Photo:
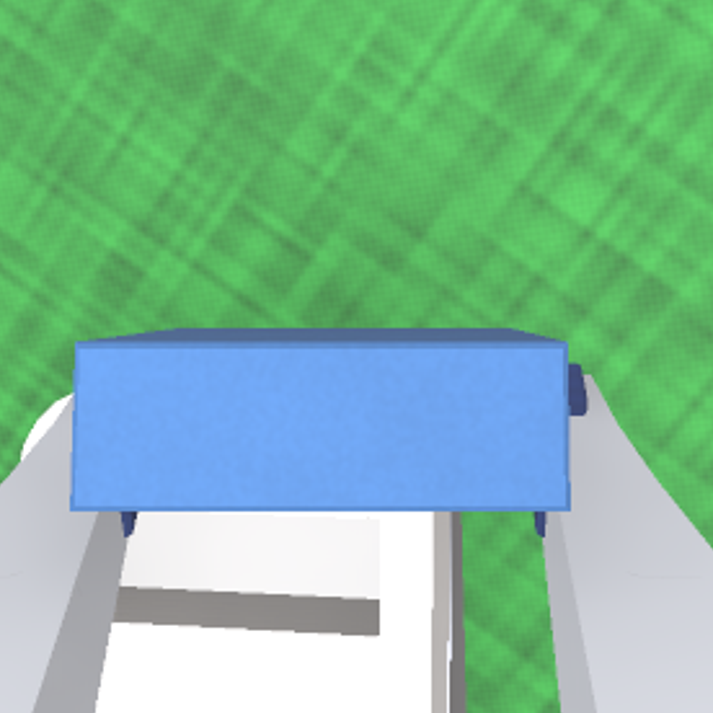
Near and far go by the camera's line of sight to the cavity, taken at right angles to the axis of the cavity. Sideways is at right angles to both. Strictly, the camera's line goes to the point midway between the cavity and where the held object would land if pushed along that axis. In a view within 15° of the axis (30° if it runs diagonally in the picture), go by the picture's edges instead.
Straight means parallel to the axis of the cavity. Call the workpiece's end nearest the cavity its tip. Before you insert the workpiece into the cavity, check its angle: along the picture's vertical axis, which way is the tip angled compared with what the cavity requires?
Up
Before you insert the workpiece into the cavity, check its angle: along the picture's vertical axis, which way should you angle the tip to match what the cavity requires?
Down
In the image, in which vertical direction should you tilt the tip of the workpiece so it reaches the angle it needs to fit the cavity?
Down
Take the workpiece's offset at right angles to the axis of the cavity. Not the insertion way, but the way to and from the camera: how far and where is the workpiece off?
28 mm too close to the camera
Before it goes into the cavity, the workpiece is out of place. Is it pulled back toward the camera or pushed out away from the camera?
Pulled back
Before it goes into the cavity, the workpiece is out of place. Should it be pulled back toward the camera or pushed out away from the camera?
Pushed out
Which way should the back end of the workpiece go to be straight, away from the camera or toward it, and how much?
Away from the camera, 7.2 degrees.
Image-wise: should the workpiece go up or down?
Down
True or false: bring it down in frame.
True
